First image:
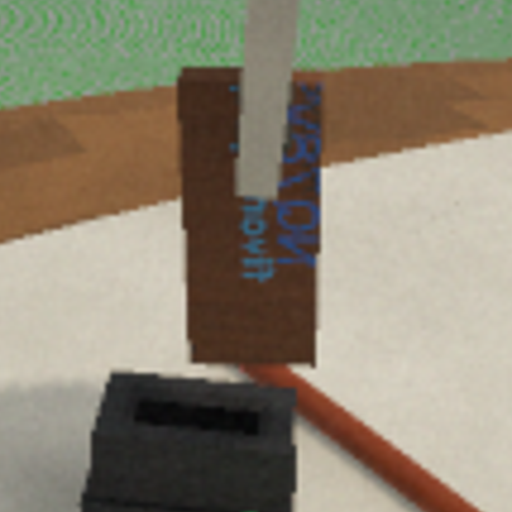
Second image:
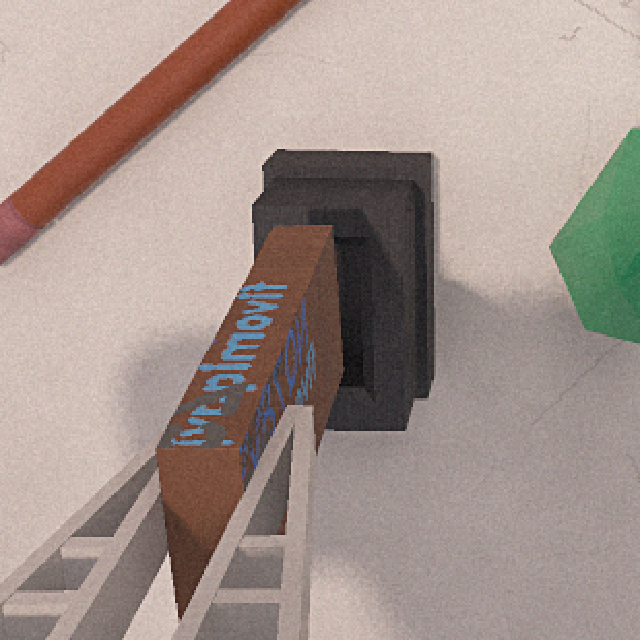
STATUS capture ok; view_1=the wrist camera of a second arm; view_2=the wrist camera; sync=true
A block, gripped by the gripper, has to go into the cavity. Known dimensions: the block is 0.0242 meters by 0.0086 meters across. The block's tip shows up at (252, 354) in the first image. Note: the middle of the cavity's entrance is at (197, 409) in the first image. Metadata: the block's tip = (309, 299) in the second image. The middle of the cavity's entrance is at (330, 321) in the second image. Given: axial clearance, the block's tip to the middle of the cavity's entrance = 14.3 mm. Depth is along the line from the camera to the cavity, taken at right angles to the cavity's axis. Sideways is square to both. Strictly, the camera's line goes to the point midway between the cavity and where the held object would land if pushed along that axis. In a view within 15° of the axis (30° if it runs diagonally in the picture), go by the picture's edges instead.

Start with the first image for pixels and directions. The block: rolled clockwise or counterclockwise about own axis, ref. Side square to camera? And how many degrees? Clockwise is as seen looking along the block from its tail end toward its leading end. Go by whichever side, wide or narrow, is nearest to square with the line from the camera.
clockwise, 2 deg
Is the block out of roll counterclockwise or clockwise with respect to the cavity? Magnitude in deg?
counterclockwise, 1 deg
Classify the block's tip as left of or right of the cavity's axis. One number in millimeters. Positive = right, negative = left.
9.9
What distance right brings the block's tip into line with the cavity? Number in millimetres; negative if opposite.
-9.9
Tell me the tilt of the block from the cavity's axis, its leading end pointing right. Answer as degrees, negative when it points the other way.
5
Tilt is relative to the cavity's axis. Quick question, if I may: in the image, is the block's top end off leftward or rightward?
It is off 5° leftward.
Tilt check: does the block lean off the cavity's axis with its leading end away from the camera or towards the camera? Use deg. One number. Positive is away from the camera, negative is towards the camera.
1
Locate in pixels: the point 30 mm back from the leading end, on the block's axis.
(252, 213)
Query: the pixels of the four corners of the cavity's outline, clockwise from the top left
(139, 390), (261, 403), (258, 430), (132, 416)
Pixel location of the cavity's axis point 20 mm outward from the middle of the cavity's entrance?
(203, 323)
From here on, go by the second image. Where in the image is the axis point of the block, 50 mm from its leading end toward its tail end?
(223, 509)
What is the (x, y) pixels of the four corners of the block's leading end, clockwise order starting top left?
(273, 225), (333, 225), (343, 370), (286, 370)
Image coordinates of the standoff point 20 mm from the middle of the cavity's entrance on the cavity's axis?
(304, 377)
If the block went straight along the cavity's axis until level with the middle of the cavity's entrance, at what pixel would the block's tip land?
(327, 265)
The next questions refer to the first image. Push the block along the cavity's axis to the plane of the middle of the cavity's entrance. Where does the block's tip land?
(246, 414)
